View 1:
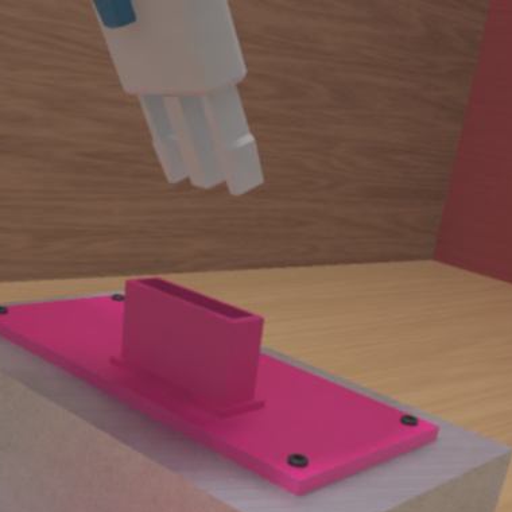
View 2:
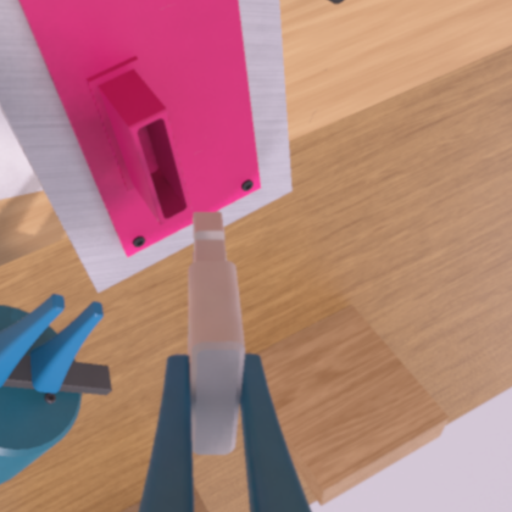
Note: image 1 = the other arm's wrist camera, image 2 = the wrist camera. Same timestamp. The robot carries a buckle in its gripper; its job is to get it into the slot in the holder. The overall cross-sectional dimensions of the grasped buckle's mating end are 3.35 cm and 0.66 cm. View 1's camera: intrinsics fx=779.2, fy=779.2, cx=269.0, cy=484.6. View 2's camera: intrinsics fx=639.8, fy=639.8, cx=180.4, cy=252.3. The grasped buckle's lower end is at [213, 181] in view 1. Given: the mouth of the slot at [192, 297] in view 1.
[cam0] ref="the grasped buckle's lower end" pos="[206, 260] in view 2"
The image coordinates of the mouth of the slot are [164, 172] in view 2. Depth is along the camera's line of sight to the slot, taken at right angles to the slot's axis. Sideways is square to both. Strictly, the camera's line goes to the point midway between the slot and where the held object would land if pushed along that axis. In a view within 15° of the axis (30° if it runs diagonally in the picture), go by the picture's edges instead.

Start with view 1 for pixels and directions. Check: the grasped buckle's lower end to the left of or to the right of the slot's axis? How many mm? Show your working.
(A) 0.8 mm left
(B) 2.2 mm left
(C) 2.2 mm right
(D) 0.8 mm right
Leading end at [213, 181], slot at [192, 297]
Gap along the axis ≈ 26.7 mm
Pushed straight in, it lands at [201, 305]
Its miss has a component of 9.6 px to the right
Scale that way ≈ 4.35 px/mm
Offset = 9.6 / 4.35 = 2.2 mm
So: C
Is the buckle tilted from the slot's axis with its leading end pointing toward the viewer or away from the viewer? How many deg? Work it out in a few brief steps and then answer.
If it were straight, the buckle would be seen about 84° from end-on
It's seen about 75° from end-on
Its back end leans 84 - 75 = 9° toward the viewer, so its leading end points away from the viewer
So: 9° away
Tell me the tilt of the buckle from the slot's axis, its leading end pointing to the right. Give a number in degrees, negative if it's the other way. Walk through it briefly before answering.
Leading end at [213, 181]
30 mm back along its center line: [162, 26]
If it were straight, that would be at [228, 19]
The difference has a component of 65.2 px to the left
At about 5.26 px/mm, that's 65.2 / 5.26 = 12.4 mm
Its back end leans asin(12.4 / 30) = 24° that way, so its leading end points to the right
So: 24
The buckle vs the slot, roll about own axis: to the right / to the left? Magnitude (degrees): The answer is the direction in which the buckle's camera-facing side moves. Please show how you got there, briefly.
Across its leading end, its midline runs from [200, 188] to [225, 175]
Matched to the slot, that would run from [202, 188] to [223, 175]
So it's rolled about 13° to the left
So: 13° left
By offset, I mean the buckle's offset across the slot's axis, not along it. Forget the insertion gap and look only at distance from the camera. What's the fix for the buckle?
Move it away from the camera.
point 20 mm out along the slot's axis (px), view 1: [200, 208]
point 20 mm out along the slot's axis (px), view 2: [199, 220]
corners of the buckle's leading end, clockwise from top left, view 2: [192, 212], [222, 211], [217, 302], [191, 302]
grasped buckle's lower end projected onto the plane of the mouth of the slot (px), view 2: [158, 193]
